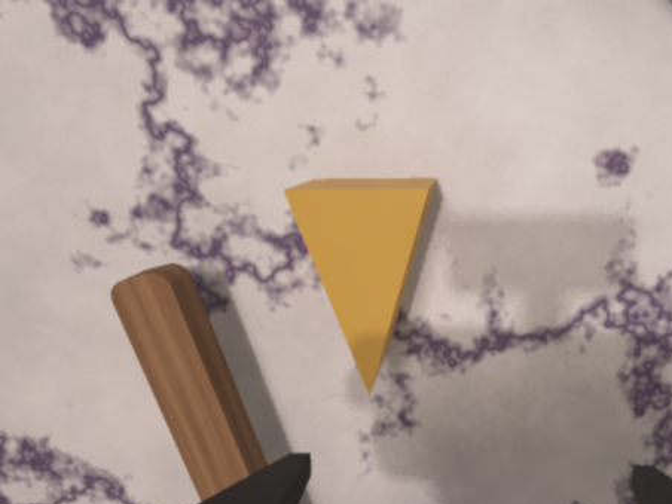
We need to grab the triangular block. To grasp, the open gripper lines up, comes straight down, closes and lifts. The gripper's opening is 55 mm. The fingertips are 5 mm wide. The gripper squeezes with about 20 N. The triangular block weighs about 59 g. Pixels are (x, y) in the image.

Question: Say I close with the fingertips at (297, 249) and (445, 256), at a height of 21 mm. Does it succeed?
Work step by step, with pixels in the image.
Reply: Way in: clear.
The fingers overlap it by 15 mm from their tips.
Width at the pads: 33 mm
Once gripped, the pads press on it about 20° from head-on.
Weight: about 59 g
Center of mass: (370, 251), 1 mm horizontally from the middle of where it's gripped
The pads can hold that.
Answer: Yes.
